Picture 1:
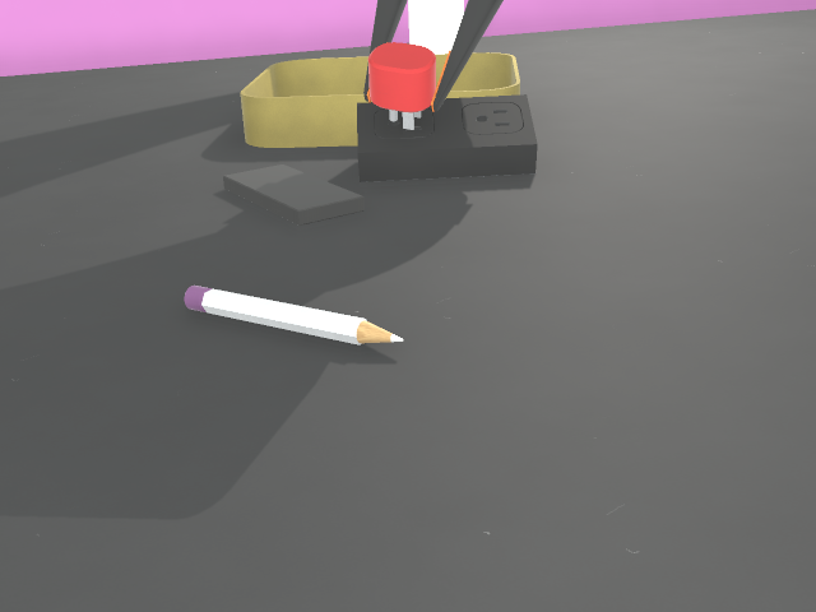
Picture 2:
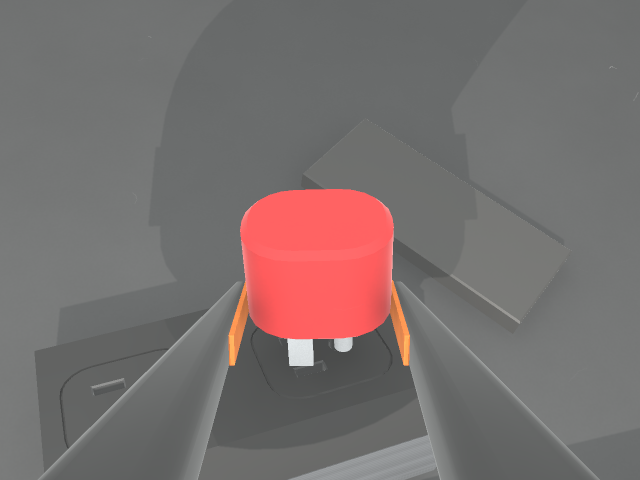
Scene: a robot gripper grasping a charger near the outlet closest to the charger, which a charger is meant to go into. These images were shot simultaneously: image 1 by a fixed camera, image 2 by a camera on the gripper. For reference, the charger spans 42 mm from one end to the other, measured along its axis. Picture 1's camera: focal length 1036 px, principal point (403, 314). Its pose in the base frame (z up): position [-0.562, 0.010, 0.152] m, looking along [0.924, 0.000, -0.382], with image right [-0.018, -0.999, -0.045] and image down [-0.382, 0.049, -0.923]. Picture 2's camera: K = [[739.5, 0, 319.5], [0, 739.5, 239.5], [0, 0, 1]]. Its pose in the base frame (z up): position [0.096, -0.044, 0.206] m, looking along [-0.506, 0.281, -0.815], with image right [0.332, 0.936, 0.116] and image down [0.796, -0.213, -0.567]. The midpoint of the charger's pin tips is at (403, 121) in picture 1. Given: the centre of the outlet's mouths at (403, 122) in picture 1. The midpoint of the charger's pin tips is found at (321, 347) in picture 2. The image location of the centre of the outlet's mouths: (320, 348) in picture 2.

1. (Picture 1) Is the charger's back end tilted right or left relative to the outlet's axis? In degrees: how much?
Right, 1 degree
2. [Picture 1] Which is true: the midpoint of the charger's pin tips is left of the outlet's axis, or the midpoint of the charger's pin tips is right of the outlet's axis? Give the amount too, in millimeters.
0 mm
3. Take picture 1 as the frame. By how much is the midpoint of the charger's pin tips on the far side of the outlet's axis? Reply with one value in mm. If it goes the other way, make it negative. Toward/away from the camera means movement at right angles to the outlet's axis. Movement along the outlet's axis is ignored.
0
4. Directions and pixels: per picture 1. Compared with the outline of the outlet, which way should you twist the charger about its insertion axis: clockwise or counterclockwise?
Twist it counterclockwise.
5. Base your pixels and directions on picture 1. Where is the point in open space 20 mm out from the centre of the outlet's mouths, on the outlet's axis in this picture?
(402, 91)
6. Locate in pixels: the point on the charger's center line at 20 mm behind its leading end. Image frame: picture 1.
(402, 90)
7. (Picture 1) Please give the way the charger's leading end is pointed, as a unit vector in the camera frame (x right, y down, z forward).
[0.02, 0.72, 0.69]
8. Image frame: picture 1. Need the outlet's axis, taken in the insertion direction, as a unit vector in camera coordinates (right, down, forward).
[0.04, 0.71, 0.70]
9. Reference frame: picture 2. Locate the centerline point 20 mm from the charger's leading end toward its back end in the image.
(319, 289)
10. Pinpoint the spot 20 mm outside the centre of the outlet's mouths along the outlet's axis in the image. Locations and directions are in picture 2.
(319, 289)
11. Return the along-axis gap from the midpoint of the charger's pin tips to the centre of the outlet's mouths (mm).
0 mm
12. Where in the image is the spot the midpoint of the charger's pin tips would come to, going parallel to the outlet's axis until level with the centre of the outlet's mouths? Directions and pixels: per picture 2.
(321, 348)
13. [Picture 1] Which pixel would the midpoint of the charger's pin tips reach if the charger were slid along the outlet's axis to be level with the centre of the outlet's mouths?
(403, 122)
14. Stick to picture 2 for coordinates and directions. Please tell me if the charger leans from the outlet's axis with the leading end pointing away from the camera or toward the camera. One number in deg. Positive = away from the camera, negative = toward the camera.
1
